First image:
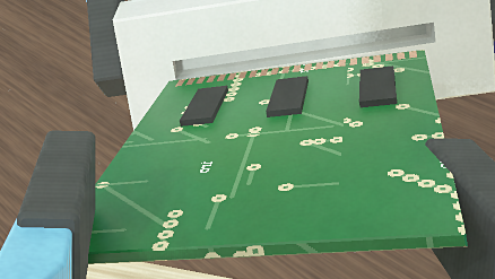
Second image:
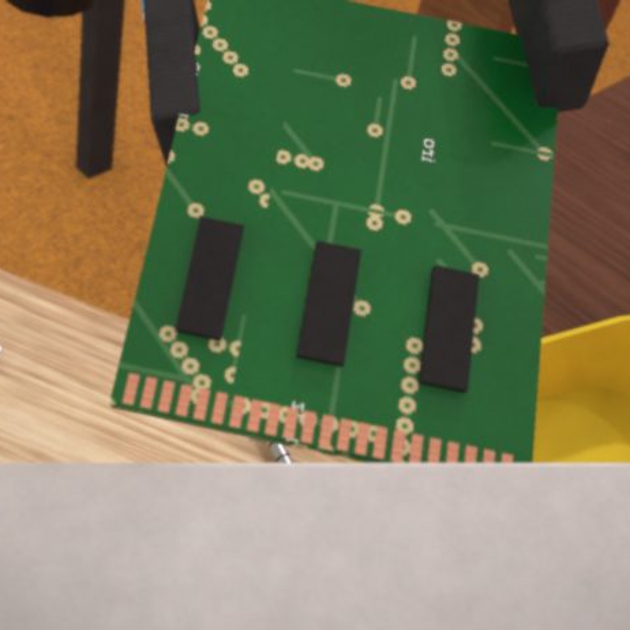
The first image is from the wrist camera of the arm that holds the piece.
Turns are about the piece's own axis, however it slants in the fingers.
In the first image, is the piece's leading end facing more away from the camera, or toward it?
away
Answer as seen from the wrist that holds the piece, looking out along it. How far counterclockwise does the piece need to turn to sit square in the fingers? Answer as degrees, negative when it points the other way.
-14
